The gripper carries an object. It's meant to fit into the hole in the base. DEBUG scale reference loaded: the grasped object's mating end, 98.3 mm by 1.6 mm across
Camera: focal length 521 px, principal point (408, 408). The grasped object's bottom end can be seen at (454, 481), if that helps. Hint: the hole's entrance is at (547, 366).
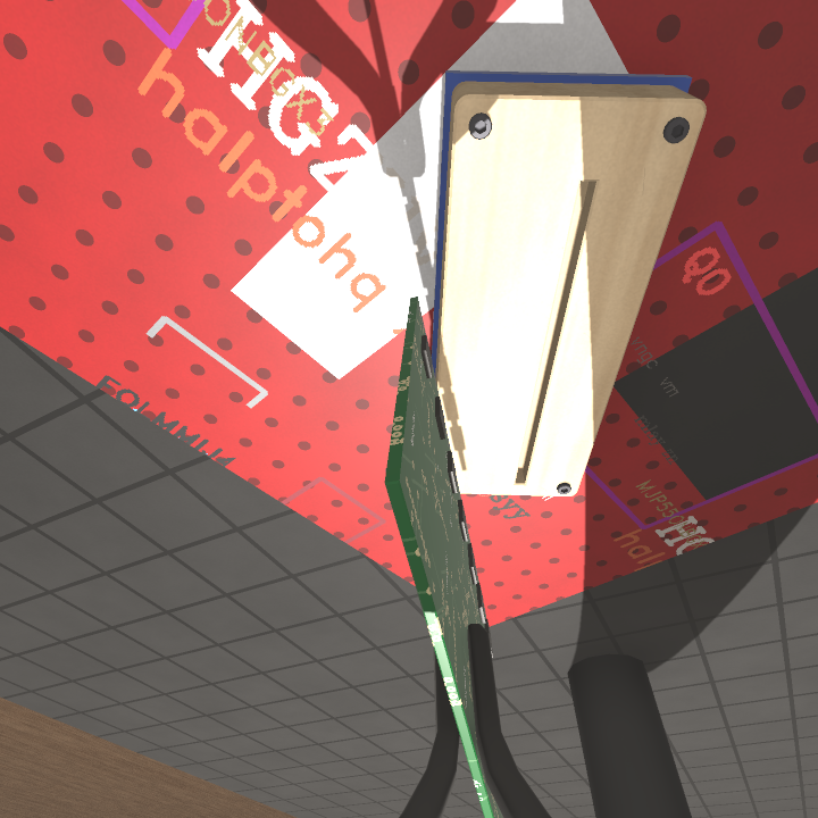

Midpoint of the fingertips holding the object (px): (460, 629)
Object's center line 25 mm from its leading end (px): (458, 552)
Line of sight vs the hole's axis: 38°
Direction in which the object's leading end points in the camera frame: [0.04, -0.49, 0.87]

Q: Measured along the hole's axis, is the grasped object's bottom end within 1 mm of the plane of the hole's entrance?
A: No
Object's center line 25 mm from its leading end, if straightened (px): (459, 567)

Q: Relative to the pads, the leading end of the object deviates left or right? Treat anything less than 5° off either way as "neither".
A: neither

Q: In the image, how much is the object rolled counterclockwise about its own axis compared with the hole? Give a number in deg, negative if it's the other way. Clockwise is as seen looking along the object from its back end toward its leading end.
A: 14

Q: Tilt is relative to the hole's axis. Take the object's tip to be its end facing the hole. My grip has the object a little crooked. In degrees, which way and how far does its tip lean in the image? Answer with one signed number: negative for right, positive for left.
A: 2°

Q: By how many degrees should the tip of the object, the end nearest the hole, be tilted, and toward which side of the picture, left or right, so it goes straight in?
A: 2° to the right

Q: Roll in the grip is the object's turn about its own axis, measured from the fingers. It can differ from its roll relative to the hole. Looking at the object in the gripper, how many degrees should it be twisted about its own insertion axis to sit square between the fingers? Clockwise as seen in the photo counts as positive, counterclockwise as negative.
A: 13°

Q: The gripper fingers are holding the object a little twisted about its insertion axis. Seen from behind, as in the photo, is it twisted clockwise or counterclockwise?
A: Counterclockwise

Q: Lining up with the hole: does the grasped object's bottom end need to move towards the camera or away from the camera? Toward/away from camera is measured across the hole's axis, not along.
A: Towards

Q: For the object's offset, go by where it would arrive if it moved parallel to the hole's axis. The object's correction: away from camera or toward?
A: Toward the camera.

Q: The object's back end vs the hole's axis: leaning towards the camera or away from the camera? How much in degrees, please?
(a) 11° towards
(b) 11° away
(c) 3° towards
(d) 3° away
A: a

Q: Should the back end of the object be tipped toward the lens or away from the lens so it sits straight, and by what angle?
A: Away from the lens, 11°
